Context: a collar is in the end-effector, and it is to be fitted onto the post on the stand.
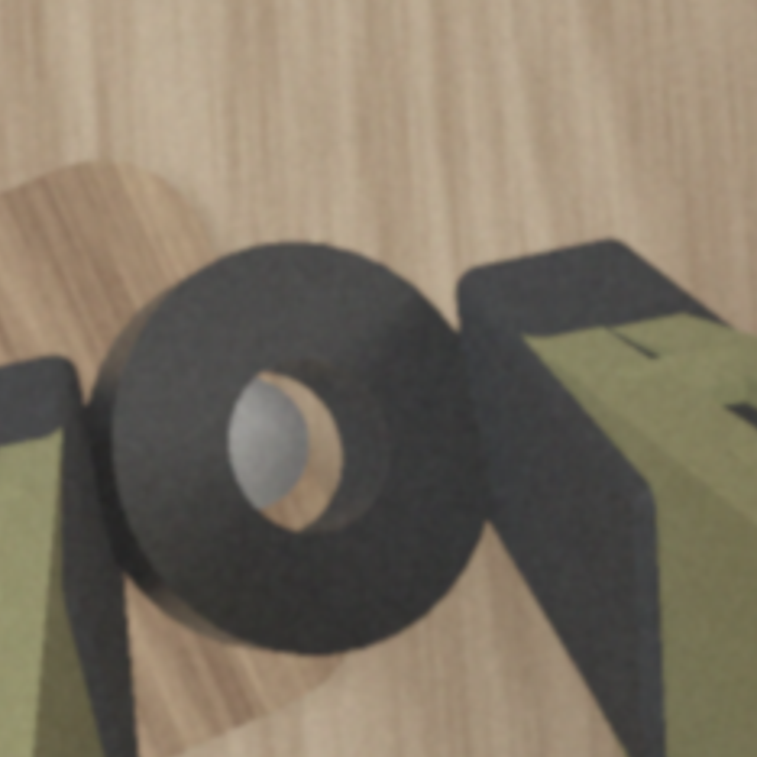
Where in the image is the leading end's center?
[266, 454]
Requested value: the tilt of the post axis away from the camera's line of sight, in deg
13.1
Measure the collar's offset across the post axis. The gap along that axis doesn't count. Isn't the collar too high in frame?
No
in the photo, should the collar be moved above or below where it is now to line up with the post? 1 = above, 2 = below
1
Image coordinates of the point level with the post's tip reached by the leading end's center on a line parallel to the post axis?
[248, 455]
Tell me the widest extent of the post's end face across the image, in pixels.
135
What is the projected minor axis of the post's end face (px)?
132
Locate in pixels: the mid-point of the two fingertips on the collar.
[279, 432]
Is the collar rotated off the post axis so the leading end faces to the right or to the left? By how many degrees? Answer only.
11.3 degrees left
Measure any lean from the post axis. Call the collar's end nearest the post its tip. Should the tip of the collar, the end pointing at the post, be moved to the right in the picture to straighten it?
Yes
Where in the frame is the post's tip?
[243, 443]
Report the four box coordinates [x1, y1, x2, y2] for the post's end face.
[176, 376, 309, 510]
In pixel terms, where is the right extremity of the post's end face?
[309, 443]
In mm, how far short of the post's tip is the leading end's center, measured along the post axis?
Can't tell exactly when looking along the axis: about 0 to 10 mm. A side view would help.
